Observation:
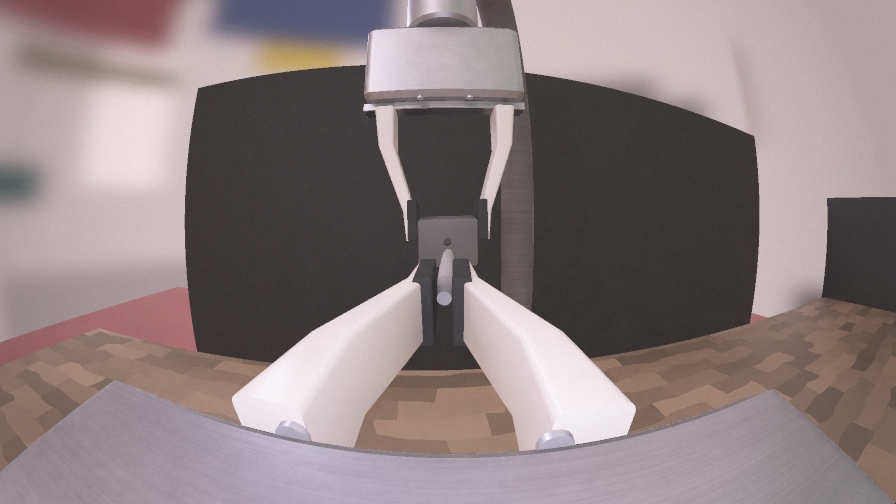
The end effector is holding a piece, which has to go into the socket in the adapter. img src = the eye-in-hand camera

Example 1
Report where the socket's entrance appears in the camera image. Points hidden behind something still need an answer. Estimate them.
x=447, y=242
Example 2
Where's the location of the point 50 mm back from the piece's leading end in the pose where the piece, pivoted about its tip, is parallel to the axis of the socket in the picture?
x=453, y=278
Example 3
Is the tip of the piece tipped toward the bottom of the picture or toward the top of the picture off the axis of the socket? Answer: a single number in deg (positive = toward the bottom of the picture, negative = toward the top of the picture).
0
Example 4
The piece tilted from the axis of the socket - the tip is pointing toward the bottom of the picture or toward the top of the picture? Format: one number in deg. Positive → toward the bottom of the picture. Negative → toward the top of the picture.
0
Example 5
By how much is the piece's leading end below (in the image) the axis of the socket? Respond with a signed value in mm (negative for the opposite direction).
2.9
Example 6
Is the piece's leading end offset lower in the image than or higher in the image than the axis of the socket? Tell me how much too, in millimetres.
Lower, 2.9 mm
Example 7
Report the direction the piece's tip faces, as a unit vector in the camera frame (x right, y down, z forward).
[0.03, -0.21, 0.98]
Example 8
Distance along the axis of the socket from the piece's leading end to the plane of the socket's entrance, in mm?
Hard to tell when looking along the axis: about 14 to 36 mm. A look from the side would help.
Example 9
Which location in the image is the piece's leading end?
x=448, y=252
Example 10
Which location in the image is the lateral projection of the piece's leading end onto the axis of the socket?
x=448, y=247
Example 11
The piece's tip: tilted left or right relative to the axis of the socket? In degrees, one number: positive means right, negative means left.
4
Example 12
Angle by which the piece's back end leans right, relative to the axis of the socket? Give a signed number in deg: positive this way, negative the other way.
-4
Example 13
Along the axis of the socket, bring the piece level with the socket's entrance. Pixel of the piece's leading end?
x=447, y=246
